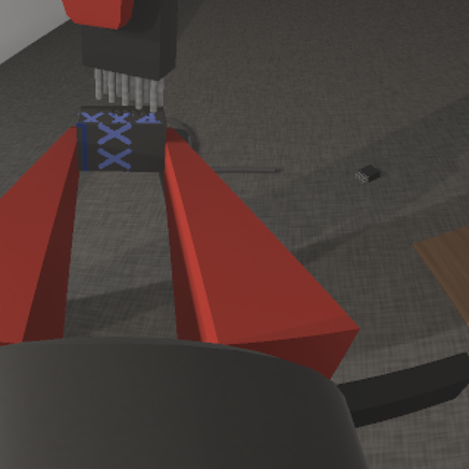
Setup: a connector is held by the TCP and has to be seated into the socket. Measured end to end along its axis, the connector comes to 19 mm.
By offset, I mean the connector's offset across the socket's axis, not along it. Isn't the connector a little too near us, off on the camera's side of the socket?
Yes

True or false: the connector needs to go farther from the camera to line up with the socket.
True

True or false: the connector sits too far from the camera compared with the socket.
False

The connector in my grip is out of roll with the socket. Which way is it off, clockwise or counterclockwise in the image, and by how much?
Clockwise, by 30°.

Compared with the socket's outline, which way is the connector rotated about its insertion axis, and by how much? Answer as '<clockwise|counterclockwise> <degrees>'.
clockwise 30

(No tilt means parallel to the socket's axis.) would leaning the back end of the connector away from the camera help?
yes

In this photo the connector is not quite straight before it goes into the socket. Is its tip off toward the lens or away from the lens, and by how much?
Away from the lens, 5°

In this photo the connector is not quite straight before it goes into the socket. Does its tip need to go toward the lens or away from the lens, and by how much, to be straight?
Toward the lens, 5°
